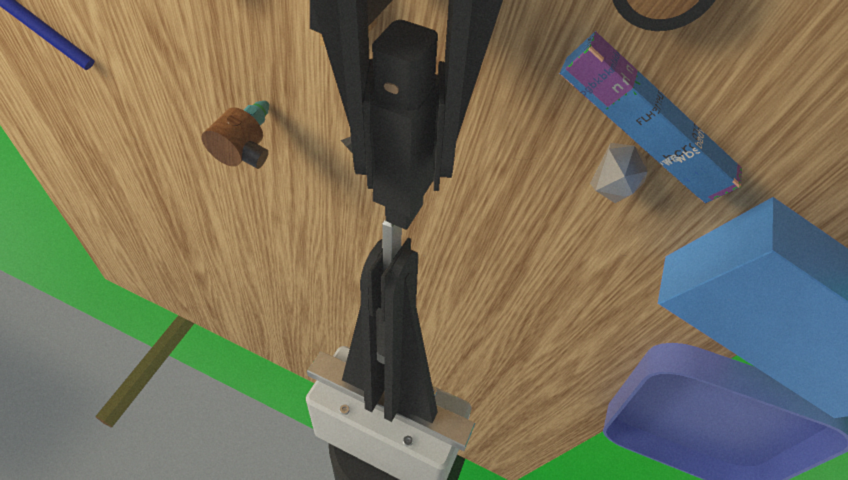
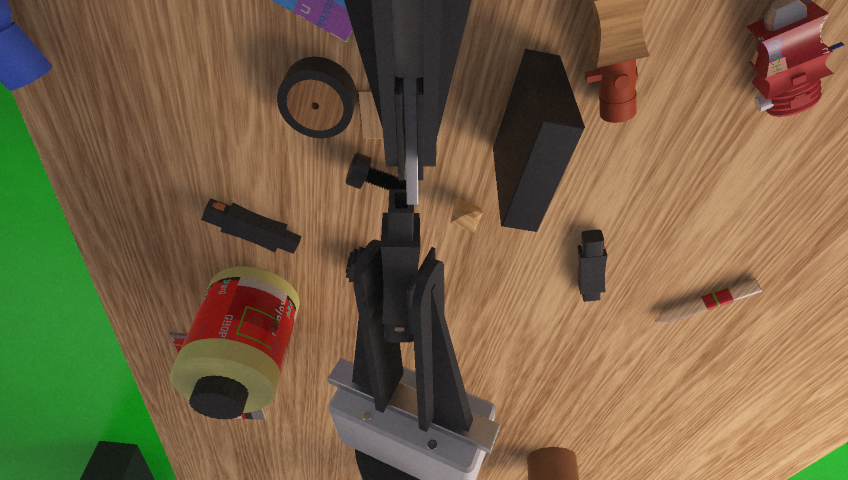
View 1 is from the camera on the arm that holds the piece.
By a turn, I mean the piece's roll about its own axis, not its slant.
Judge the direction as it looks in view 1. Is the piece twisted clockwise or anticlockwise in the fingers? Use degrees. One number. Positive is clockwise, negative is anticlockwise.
26
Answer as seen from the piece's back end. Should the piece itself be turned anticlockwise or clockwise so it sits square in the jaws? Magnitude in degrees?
anticlockwise, 26°
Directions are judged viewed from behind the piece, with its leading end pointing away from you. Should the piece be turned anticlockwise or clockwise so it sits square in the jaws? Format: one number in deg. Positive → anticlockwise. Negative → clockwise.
26
